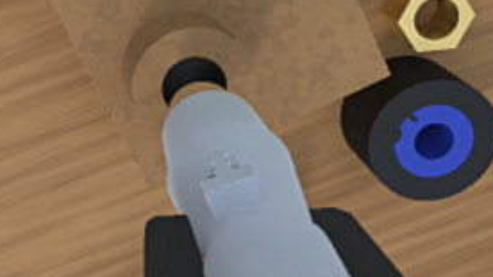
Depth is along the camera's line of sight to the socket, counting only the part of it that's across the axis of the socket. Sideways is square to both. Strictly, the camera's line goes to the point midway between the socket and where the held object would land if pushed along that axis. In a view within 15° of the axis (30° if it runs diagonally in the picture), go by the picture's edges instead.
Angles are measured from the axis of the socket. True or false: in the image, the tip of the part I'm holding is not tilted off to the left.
True

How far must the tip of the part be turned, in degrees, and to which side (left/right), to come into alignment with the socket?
5 degrees, left

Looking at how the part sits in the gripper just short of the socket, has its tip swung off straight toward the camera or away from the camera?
Its tip has swung 2° toward the camera.

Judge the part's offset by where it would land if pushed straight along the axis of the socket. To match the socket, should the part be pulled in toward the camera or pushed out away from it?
Pulled in

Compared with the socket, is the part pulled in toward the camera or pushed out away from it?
Pushed out

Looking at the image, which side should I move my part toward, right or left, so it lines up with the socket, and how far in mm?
Right, 1 mm

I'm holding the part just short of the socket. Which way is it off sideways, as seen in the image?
Left.
